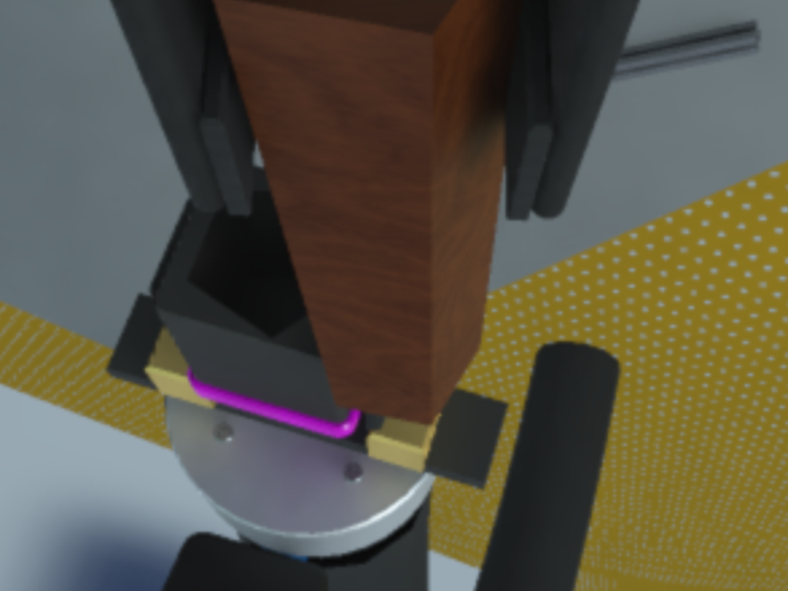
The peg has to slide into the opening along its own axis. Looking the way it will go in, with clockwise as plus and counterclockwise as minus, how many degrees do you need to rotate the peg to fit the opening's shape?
+22°

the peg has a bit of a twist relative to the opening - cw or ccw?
ccw

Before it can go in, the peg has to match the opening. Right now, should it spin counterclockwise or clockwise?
clockwise

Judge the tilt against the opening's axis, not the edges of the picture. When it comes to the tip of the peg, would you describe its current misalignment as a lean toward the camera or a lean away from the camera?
Toward

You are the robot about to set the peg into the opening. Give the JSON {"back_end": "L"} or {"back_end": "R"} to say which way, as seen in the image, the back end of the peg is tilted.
{"back_end": "L"}

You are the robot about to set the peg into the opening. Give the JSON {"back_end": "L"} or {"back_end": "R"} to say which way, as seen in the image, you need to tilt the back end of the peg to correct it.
{"back_end": "R"}

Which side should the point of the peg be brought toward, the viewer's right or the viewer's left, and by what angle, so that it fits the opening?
The viewer's left, 3°

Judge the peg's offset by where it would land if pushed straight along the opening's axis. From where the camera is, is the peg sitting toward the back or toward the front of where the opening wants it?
front

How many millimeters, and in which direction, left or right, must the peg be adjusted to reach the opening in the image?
19.1 mm, left
